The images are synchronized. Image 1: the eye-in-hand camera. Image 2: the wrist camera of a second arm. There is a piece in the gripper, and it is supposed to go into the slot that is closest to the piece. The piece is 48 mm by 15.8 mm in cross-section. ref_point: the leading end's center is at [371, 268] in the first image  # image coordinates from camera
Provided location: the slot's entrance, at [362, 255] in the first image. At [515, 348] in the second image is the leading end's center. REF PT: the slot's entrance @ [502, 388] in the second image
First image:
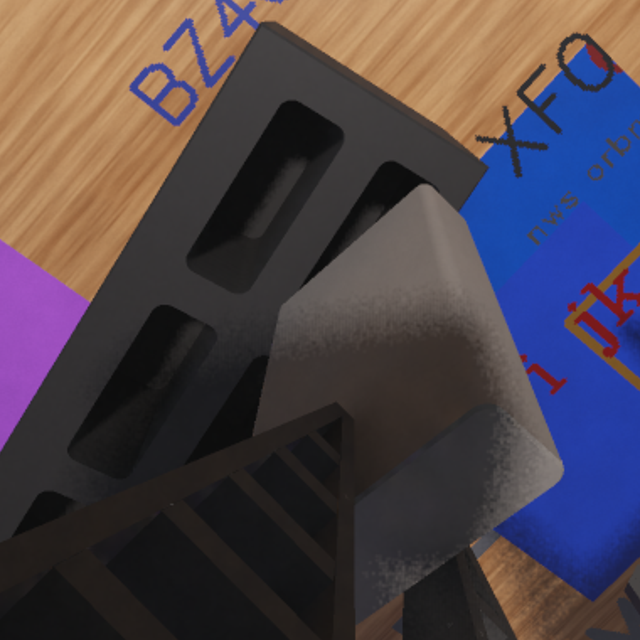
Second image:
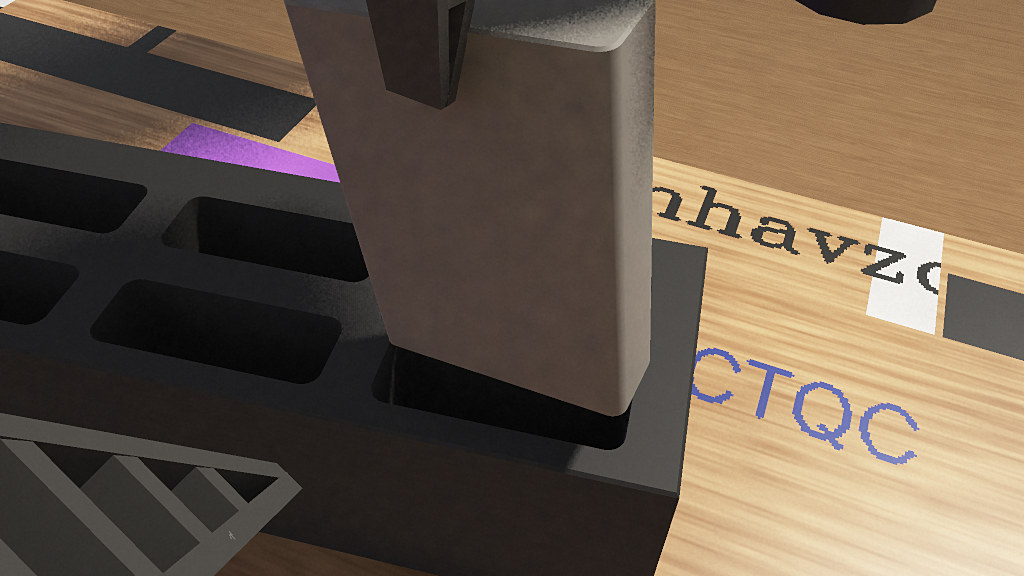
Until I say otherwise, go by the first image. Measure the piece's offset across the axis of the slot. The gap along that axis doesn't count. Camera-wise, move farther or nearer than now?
Farther

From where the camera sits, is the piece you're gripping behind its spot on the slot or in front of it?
In front

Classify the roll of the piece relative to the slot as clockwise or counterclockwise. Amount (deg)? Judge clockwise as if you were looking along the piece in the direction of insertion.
13° clockwise

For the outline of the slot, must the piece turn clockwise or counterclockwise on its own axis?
counterclockwise

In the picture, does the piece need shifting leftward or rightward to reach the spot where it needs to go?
It needs shifting leftward.

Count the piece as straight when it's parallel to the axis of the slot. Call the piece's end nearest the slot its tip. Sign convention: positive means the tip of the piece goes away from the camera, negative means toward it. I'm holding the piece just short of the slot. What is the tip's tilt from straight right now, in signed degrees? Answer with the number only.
-5

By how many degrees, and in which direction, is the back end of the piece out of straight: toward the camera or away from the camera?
5°, away from the camera

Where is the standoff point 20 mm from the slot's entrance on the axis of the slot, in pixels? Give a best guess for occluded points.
[369, 289]

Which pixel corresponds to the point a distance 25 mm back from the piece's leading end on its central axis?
[373, 333]

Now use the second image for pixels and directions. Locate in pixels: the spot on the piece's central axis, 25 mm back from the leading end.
[499, 249]

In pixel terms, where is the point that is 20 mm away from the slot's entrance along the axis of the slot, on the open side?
[504, 321]

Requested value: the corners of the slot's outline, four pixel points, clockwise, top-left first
[395, 329], [636, 378], [623, 453], [365, 398]

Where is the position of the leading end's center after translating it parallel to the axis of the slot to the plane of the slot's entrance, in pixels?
[513, 390]

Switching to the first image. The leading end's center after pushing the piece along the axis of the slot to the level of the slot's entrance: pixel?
[366, 248]
